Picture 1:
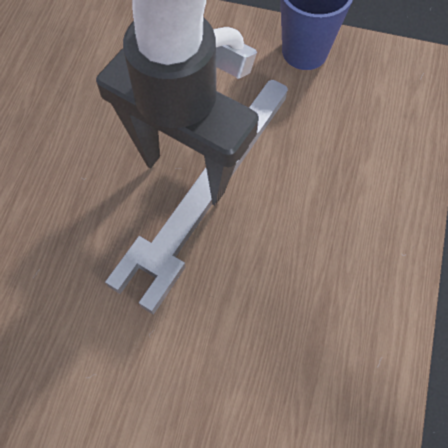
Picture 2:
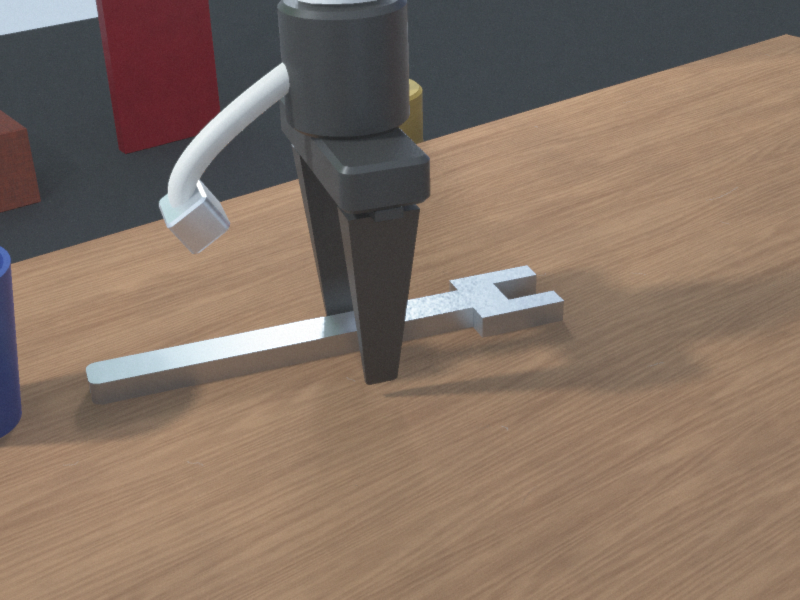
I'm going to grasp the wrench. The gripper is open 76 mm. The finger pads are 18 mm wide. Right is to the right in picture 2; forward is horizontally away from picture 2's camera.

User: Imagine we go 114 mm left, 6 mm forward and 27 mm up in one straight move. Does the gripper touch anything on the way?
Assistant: No
